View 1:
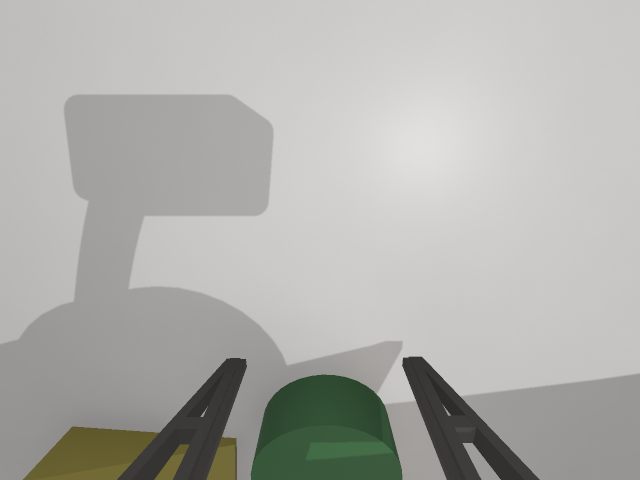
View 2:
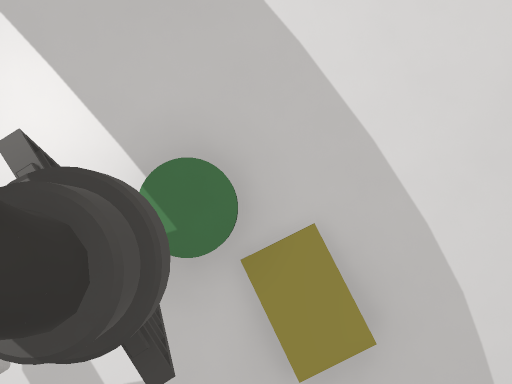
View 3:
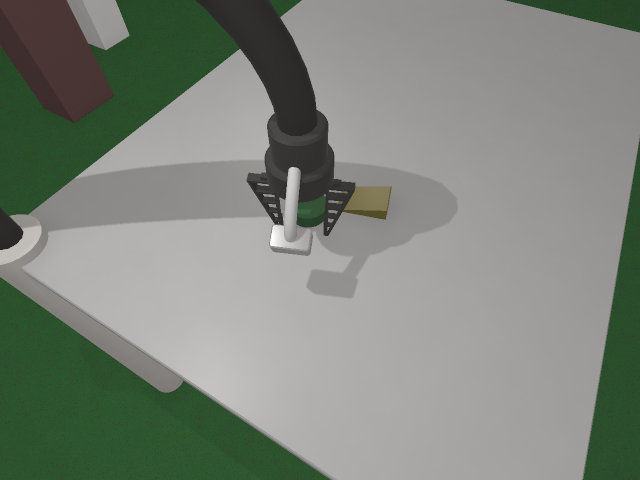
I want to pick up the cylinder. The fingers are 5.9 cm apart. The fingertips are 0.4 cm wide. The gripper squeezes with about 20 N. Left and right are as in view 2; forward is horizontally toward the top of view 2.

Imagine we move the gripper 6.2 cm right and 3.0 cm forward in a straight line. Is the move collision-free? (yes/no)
no
